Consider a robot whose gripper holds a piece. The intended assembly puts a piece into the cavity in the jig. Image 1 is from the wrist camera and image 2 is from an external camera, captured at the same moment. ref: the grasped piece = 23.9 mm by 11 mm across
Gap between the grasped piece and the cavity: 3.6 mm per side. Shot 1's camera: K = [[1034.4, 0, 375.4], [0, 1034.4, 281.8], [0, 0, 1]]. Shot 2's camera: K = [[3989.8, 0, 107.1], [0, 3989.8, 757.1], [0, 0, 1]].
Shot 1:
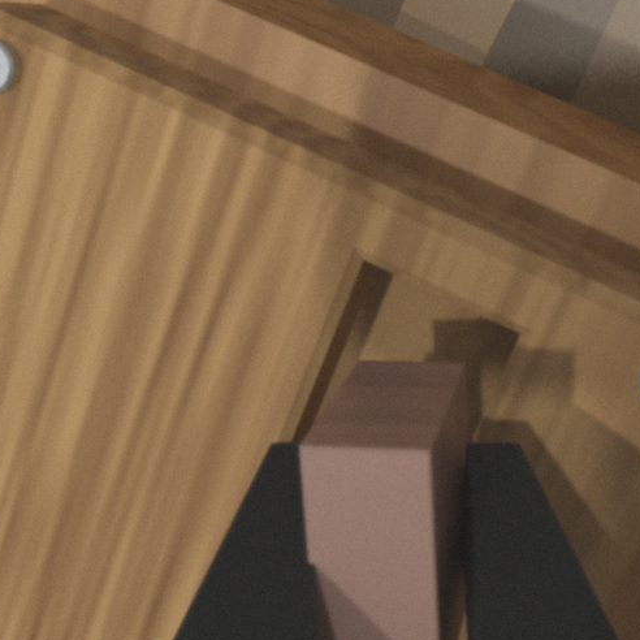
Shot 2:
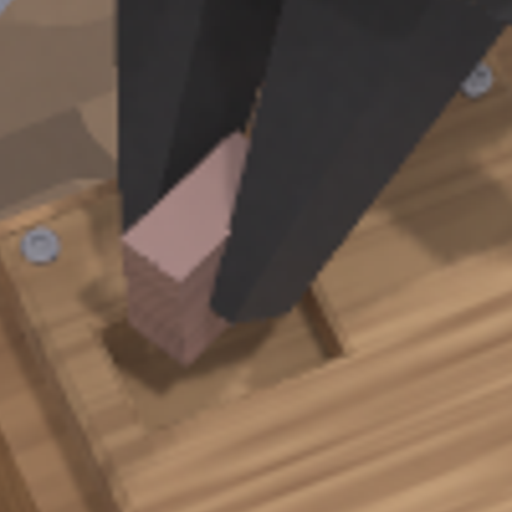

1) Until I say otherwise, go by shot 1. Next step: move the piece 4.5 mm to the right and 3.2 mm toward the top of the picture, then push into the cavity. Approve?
No. That move goes the wrong way. Tilt the piece's rear end 4° to the left, pivoting on its leading end. Roll it 25° clockwise, as seen from its rear end. Shift the piece 4.5 mm to the left and 3.2 mm toward the top of the picture. Then push it straight in.

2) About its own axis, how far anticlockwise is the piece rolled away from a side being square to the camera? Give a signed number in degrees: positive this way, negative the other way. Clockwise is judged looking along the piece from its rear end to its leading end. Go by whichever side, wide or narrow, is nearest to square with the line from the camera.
23
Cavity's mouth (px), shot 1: (384, 425)
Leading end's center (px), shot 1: (417, 469)
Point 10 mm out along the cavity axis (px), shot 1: (355, 460)
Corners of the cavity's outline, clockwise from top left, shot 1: (360, 261), (519, 336), (406, 579), (263, 504)
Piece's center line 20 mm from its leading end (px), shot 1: (376, 568)
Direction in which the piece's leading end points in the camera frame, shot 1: [0.21, -0.25, 0.94]
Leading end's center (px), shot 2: (214, 293)
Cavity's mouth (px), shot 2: (221, 337)
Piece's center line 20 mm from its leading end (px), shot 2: (208, 212)
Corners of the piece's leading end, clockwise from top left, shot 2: (129, 325), (241, 219), (297, 260), (186, 367)
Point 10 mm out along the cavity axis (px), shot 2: (220, 303)
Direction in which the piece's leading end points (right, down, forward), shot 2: [0.07, 0.45, 0.89]
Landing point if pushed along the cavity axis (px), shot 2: (214, 304)
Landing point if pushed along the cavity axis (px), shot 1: (424, 458)

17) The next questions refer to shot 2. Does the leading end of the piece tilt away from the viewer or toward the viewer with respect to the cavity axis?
Toward

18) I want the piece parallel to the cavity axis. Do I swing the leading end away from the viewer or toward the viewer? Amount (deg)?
Away, 4°

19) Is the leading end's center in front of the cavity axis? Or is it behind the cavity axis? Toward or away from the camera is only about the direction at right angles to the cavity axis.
Behind

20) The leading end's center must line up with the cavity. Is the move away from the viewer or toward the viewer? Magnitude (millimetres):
Toward, 5.5 mm
